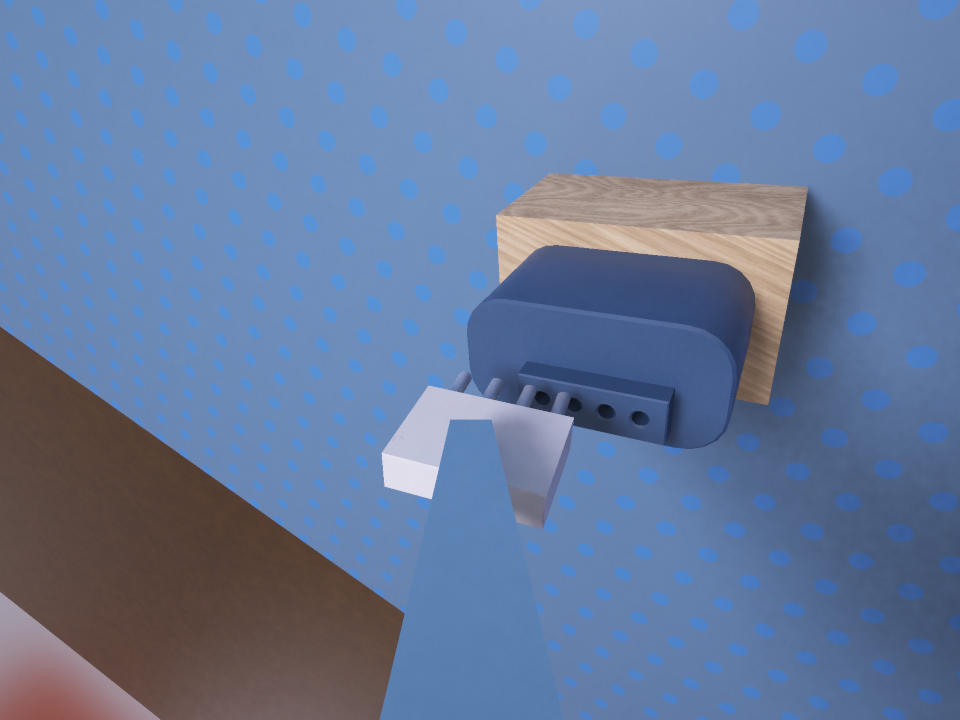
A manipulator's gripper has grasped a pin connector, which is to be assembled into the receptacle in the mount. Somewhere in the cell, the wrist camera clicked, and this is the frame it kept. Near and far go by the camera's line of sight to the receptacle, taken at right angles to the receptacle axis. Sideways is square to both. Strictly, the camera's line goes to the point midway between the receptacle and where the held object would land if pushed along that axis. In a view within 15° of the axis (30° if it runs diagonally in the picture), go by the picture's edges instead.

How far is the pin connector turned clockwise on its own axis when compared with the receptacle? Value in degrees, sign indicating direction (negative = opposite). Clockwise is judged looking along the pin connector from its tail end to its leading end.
6

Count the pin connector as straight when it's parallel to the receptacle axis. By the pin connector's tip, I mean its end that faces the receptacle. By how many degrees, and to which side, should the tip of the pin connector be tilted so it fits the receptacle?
6° to the right

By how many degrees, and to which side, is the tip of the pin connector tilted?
6° to the left
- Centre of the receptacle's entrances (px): (588, 409)
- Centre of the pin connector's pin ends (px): (513, 386)
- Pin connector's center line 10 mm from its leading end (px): (501, 411)
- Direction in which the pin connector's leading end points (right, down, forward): [0.33, -0.52, 0.79]
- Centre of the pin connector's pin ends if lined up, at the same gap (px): (580, 424)
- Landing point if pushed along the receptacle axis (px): (523, 373)
